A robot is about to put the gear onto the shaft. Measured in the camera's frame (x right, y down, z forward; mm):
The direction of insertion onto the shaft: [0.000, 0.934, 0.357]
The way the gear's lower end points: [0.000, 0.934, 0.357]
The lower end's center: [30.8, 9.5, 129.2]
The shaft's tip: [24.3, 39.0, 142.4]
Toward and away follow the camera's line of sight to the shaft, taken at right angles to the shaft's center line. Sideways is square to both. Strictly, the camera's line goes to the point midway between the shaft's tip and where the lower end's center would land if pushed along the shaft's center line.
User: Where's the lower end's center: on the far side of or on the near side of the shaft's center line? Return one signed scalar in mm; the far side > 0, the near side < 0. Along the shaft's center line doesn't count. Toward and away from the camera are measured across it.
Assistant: -0.2
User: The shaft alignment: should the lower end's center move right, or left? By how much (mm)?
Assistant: left, 6.7 mm
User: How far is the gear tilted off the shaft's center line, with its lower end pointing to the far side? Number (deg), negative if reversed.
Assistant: 0
